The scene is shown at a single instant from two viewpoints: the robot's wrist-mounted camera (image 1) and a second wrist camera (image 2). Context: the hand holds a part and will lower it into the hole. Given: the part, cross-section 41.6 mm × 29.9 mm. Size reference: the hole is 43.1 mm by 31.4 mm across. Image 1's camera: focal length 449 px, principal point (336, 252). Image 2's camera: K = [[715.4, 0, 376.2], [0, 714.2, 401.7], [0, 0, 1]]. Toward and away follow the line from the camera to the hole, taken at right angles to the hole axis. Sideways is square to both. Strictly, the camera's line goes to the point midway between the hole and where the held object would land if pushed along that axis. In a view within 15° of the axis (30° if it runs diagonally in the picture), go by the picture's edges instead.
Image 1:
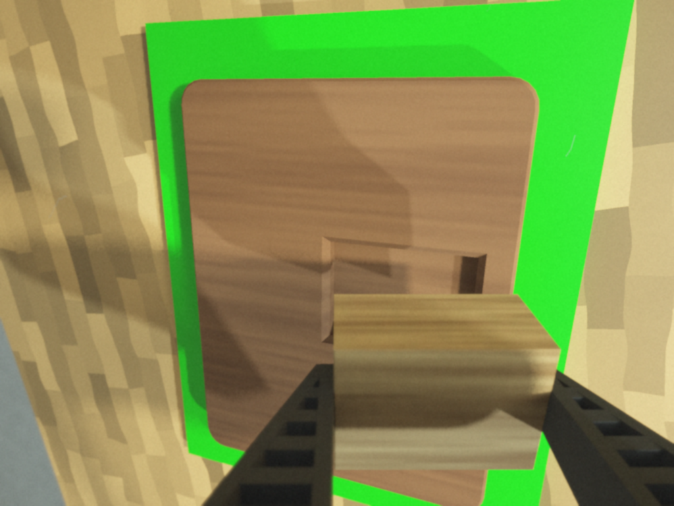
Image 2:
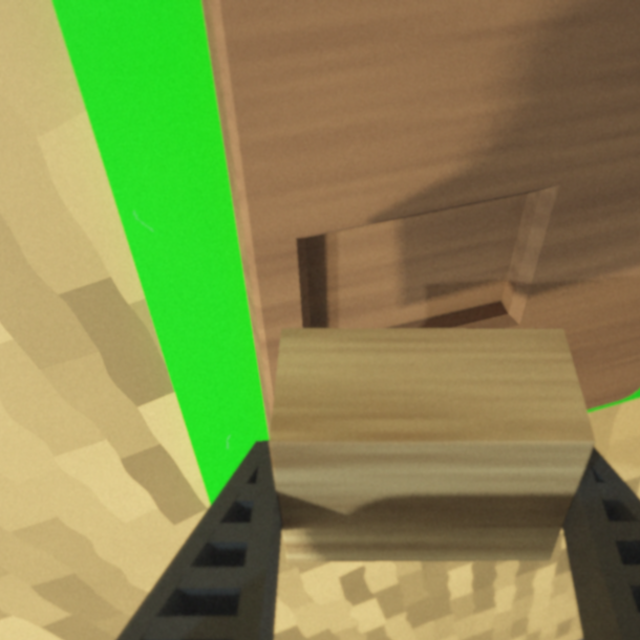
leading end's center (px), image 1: (420, 348)
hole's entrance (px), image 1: (396, 302)
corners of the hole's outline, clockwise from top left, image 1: (328, 243), (478, 259), (466, 362), (327, 337)
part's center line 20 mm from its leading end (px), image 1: (438, 407)
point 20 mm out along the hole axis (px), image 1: (380, 331)
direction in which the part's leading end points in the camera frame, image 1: [0.00, -0.39, 0.92]
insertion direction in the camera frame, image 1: [0.32, -0.28, 0.91]
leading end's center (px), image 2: (417, 395)
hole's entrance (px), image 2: (424, 287)
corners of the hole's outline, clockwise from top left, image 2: (308, 245), (546, 196), (512, 320), (315, 369)
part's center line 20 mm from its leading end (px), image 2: (424, 497)
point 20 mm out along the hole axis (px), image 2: (467, 366)
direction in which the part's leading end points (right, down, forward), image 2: [-0.02, -0.74, 0.67]
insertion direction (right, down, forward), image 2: [-0.33, -0.76, 0.56]
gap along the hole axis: 23.7 mm
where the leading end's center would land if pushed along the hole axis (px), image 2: (369, 297)
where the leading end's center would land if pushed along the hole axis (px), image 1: (433, 309)
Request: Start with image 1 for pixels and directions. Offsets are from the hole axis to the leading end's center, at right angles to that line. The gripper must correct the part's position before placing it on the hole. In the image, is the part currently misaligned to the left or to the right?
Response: To the right
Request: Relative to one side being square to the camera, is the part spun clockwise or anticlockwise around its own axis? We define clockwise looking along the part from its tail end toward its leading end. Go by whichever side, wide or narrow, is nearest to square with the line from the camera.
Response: clockwise
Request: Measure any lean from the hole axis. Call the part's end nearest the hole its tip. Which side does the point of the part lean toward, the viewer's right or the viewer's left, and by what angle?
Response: The viewer's left, 20°
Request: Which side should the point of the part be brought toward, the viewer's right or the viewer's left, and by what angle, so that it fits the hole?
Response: The viewer's right, 20°
